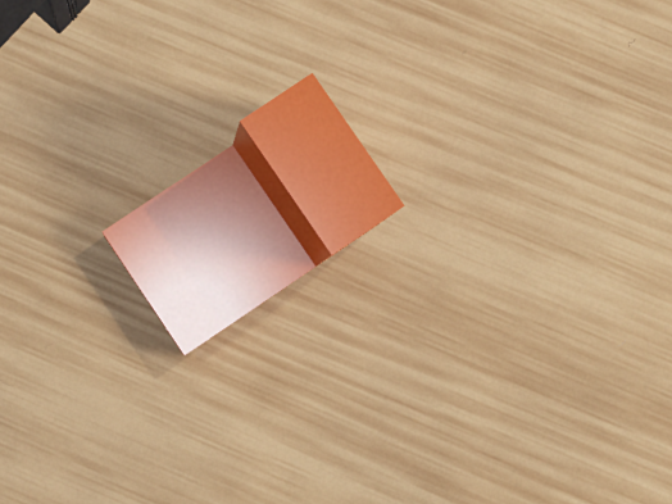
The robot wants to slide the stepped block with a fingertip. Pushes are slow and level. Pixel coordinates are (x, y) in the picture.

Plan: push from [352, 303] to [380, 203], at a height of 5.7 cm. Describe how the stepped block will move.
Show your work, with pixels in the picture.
In the picture, it goes mostly up.
The center of mass is at [275, 202]. Projected to the push's height, it's at [283, 191].
The push's line passes right of the center of mass.
Pushing up, right of the center of mass, turns it counterclockwise.
Answer: It slides, and turns counterclockwise by about 15° (seen from above).
